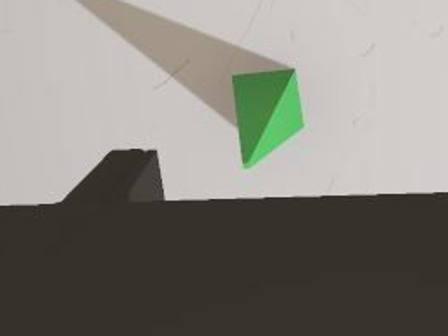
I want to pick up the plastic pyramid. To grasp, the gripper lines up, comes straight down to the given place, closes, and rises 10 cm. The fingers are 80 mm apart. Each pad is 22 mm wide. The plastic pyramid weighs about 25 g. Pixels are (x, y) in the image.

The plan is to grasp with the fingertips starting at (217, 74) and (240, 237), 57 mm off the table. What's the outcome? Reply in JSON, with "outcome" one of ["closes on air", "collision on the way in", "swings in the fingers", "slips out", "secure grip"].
{"outcome": "secure grip"}
